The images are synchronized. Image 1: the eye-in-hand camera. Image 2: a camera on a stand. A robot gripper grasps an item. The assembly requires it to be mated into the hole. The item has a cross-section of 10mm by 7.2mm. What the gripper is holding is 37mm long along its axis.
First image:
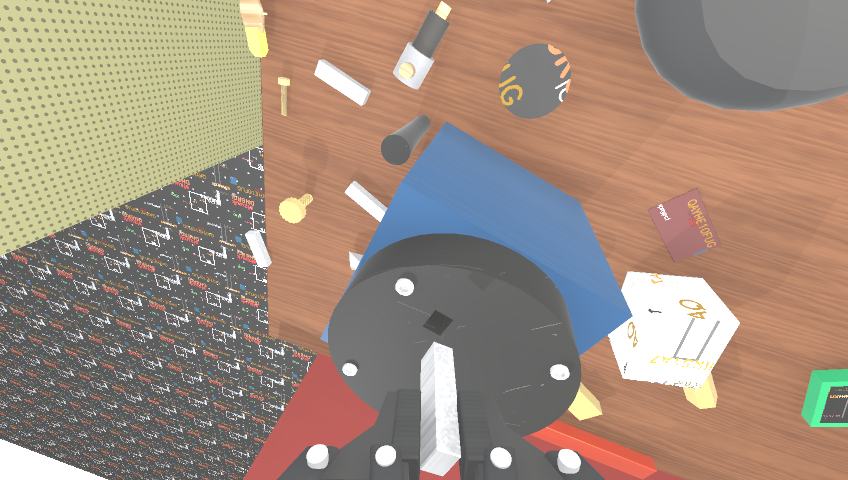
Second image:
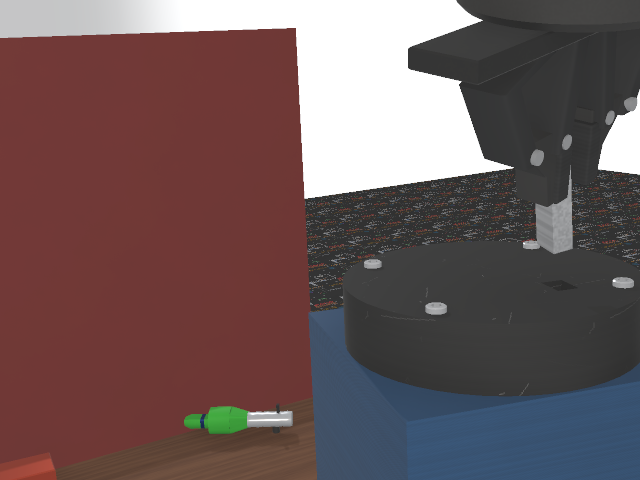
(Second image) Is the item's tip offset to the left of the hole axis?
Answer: Yes

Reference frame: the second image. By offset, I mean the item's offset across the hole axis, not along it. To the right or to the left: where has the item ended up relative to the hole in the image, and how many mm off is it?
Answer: To the left, 1.9 mm

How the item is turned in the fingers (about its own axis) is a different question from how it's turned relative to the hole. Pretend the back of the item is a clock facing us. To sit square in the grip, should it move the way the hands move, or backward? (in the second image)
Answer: It should move backward, 25°.

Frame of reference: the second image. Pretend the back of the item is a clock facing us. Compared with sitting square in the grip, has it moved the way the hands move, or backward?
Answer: It has moved the way the hands move, 25°.

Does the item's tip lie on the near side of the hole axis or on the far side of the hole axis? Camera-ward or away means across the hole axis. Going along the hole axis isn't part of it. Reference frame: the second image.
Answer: Near side

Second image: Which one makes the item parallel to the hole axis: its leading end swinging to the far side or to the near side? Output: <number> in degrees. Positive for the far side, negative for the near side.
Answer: -12

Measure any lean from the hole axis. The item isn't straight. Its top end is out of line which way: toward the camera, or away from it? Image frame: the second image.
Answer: toward
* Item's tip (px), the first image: (436, 353)
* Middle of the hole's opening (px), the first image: (437, 323)
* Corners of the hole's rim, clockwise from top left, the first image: (435, 309), (453, 319), (439, 335), (422, 326)
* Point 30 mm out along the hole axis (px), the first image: (421, 392)
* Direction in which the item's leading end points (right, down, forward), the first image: [0.01, -0.45, 0.89]
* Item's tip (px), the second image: (554, 246)
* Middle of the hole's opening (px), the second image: (559, 285)
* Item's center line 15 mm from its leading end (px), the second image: (553, 205)
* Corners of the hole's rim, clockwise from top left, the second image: (541, 282), (561, 280), (578, 288), (557, 290)
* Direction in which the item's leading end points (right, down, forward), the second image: [0.14, 0.91, 0.40]
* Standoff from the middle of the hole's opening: 13.7 mm
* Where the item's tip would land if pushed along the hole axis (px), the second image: (553, 286)
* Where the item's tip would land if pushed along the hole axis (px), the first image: (442, 325)

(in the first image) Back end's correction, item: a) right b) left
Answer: b

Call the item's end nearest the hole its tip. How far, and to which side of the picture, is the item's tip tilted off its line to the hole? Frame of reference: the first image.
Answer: 11° to the left

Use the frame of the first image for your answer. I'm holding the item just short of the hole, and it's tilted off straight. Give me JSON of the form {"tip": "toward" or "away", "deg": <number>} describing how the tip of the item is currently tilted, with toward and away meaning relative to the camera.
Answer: {"tip": "away", "deg": 5}
